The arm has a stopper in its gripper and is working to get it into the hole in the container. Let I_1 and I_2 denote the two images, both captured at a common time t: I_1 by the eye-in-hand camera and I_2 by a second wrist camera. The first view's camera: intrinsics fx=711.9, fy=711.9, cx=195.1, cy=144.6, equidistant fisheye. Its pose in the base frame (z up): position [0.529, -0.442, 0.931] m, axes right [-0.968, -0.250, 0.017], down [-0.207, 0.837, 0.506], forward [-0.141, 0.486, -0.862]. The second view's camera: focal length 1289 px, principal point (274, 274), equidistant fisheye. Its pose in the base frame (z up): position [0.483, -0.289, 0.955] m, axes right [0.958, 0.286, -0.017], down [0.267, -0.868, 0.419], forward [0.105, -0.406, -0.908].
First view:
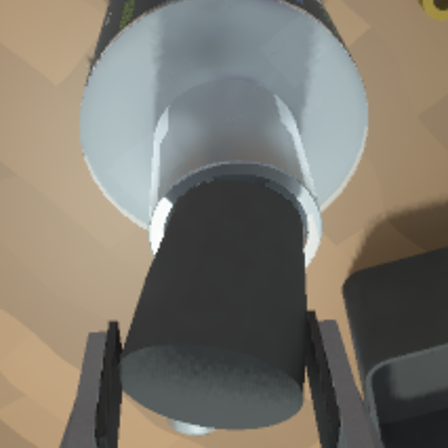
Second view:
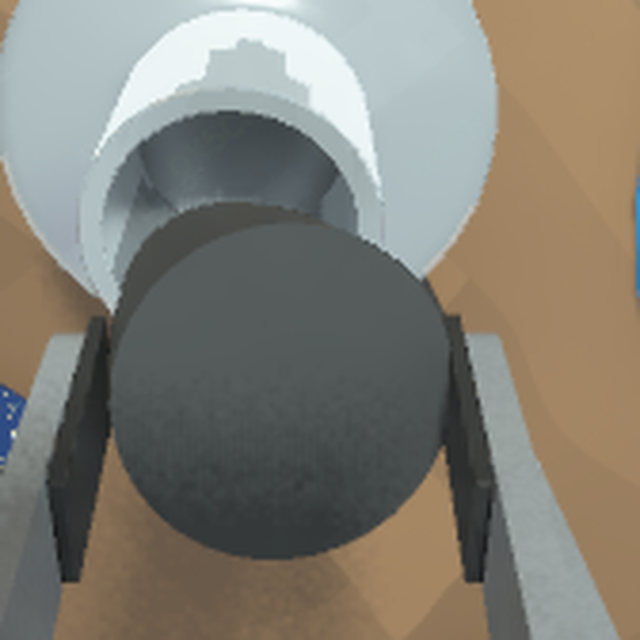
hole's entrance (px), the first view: (236, 235)
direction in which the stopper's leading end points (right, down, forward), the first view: [0.17, -0.69, 0.70]

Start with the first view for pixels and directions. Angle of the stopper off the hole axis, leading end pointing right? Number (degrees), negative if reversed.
12.1
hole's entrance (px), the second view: (229, 234)
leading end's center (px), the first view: (237, 224)
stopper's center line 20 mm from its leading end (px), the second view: (254, 349)
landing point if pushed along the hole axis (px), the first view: (235, 207)

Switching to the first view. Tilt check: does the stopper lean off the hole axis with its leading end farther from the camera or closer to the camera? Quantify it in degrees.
13.0 degrees closer

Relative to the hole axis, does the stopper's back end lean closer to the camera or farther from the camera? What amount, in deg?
13.0 degrees farther

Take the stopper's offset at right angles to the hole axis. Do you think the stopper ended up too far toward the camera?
Yes
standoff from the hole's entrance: 6 mm
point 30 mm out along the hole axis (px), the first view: (246, 332)
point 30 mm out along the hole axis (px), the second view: (215, 346)
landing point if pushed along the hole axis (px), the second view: (230, 289)
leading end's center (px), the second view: (228, 310)
